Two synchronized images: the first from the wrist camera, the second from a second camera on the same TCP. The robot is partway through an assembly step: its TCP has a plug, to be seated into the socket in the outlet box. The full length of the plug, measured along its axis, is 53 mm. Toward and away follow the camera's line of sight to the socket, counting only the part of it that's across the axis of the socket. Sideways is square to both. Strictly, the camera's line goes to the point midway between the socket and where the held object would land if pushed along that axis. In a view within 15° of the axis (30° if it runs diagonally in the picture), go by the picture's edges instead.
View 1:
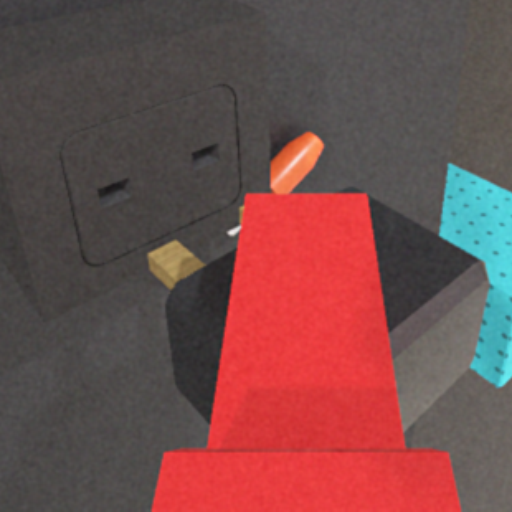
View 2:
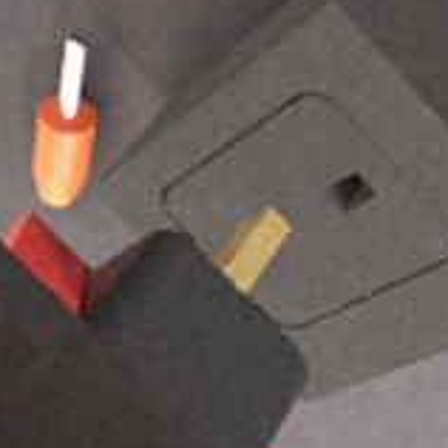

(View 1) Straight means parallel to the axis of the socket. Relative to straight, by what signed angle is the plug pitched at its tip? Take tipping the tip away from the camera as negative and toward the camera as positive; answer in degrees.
+2°
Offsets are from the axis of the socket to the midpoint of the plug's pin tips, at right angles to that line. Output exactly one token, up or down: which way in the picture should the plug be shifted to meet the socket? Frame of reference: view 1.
up
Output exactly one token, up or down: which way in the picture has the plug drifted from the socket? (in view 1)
down
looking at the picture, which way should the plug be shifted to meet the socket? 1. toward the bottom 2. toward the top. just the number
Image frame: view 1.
2
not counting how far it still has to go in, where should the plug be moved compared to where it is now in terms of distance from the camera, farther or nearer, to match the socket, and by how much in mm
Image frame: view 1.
nearer, 7 mm
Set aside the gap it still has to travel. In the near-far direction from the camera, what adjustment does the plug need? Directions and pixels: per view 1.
Move it nearer the camera.
